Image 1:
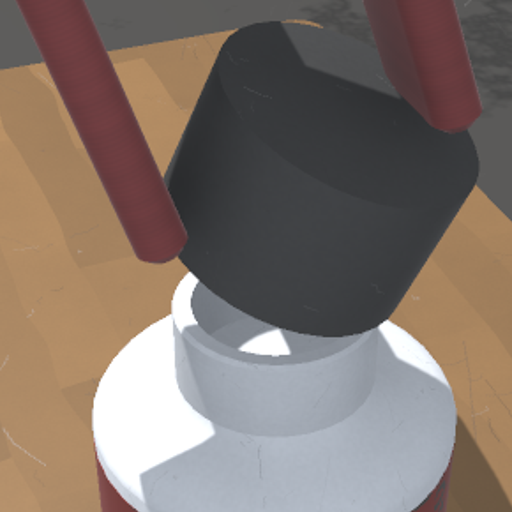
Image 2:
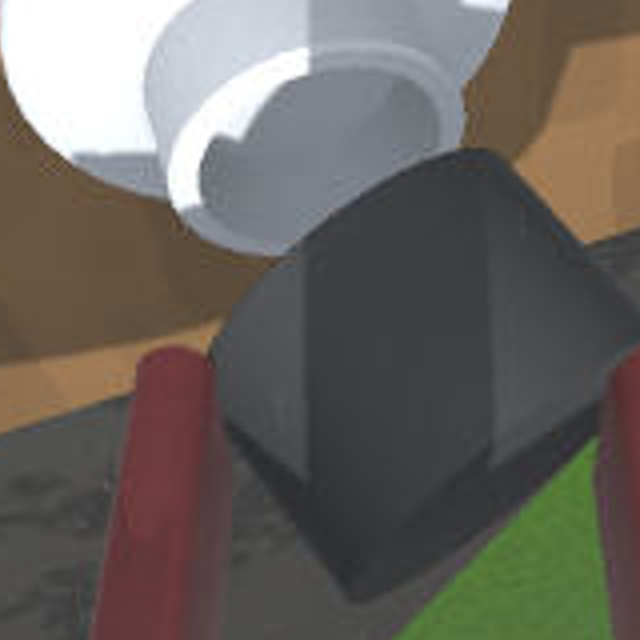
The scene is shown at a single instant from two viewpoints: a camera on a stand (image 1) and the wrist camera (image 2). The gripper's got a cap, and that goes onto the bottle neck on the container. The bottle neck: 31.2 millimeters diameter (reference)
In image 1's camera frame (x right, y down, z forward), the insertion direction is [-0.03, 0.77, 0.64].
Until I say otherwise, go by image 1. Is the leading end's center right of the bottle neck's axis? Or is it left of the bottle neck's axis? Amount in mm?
Right, 0.8 mm
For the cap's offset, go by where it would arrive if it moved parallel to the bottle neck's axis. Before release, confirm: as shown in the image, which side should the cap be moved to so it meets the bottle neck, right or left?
Left
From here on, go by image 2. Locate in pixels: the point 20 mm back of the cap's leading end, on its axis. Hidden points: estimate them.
(487, 443)
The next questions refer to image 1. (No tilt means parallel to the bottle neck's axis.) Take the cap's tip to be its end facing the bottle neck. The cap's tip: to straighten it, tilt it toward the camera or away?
Toward, by 4°.
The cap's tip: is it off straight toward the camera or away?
Away, by 4°.
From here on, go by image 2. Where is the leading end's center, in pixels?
(357, 284)
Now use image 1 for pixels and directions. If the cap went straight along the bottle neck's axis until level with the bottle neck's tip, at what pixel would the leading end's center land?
(281, 315)
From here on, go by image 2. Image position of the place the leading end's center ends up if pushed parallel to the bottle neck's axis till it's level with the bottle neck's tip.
(320, 183)
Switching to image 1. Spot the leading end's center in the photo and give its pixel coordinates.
(282, 240)
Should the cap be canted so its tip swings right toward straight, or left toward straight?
Right
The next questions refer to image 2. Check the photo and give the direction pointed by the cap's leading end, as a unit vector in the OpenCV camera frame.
[-0.60, -0.72, 0.35]
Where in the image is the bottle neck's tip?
(321, 160)
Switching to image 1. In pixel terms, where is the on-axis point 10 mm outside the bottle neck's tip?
(276, 246)
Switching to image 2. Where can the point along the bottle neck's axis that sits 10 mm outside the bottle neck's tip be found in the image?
(349, 235)
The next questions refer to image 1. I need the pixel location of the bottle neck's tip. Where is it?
(276, 300)
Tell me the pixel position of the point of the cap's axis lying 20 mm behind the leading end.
(341, 131)
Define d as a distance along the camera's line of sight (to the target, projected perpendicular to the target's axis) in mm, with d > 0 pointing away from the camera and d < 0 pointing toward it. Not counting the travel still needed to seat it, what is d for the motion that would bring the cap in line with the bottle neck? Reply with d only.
3.5
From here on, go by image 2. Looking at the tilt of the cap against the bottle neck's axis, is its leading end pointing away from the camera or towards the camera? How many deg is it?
Towards, 14°
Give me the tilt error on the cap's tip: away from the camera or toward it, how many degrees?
Toward the camera, 14°
